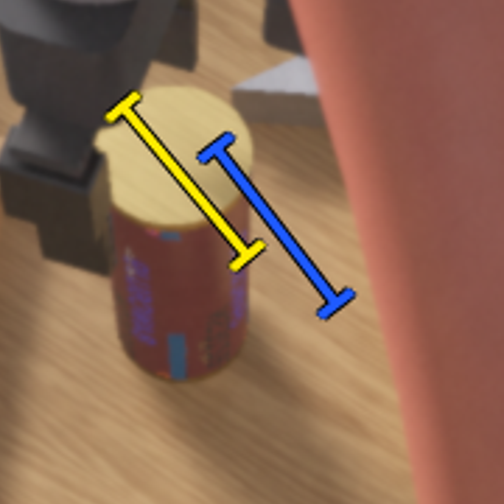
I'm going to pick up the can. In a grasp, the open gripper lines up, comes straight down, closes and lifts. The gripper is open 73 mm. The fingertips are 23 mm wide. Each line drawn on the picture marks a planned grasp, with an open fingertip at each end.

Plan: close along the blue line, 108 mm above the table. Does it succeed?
No.
